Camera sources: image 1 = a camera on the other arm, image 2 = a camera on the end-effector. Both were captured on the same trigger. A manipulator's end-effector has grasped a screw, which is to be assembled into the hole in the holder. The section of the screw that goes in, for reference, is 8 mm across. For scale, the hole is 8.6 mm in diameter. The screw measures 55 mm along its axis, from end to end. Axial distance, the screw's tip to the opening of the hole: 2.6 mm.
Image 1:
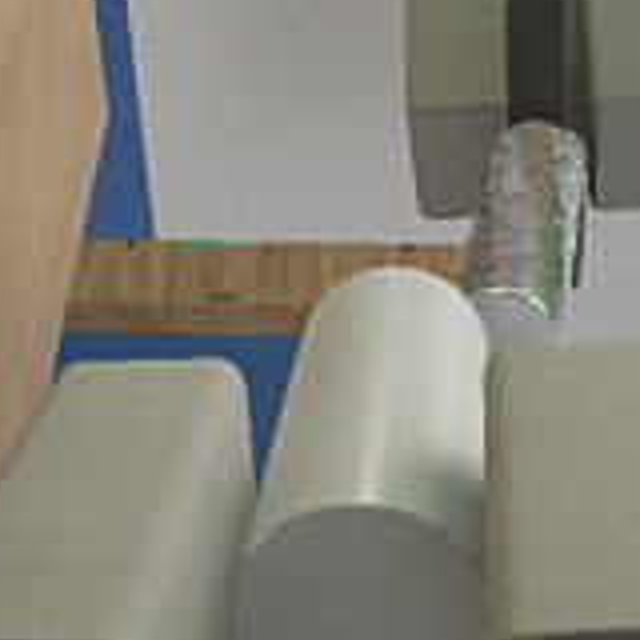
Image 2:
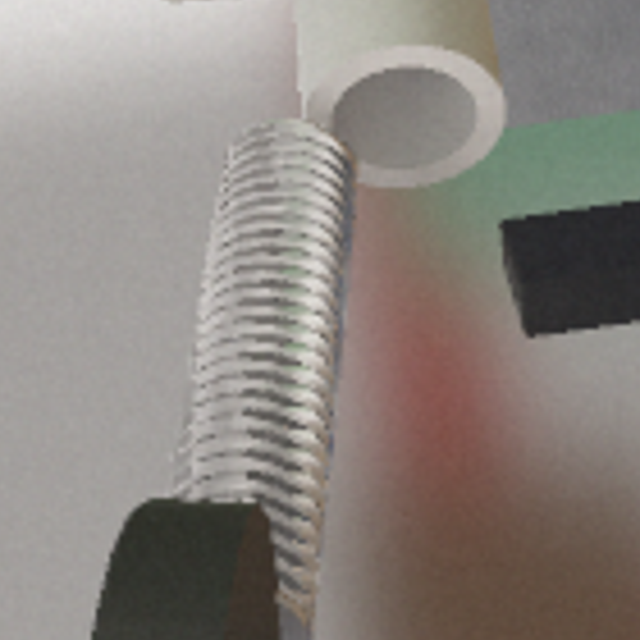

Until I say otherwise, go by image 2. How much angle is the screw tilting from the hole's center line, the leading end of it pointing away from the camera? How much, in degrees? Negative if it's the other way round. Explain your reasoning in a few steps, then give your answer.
If it were straight, the screw would be seen about 47° from end-on
It's seen about 41° from end-on
Its rear end leans 47 - 41 = 6° closer to the camera, so its leading end points farther from the camera
=> 6

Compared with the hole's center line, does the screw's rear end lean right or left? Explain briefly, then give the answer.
Leading end at (291, 166)
30 mm back along its center line: (235, 588)
If it were straight, that would be at (317, 625)
The difference has a component of 75.6 px left
At about 21.01 px/mm, that's 75.6 / 21.01 = 3.6 mm
Its rear end leans asin(3.6 / 30) = 7° that way, so its leading end points right
=> left

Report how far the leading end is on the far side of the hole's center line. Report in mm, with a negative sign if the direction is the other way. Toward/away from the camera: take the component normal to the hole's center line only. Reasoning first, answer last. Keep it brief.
Image 2: leading end at (291, 166), hole at (404, 119)
Image 1: leading end at (500, 343), hole at (394, 354)
Let g be the gap along the axis, d the offset away from image 2's camera, and s the offset to the right in image 2
s ≈ -6.8 mm
In image 2 it looks 2.0 mm out along the axis: 0.72 g + 0.7 d + 0.03 s = 2.0
In image 1 it looks 1.6 mm out along the axis: 0.38 g - 0.91 d - 0.15 s = 1.6
Solving: g = 2.6 mm, d = 0.5 mm
=> 0.5
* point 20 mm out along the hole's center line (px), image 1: (407, 255)
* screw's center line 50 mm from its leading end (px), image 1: (554, 90)
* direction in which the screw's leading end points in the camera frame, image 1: [-0.15, 0.37, -0.92]
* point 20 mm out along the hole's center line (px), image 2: (435, 396)
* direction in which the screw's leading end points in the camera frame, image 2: [0.10, -0.76, 0.64]
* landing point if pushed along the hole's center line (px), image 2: (289, 134)
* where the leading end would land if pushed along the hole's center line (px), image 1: (500, 358)
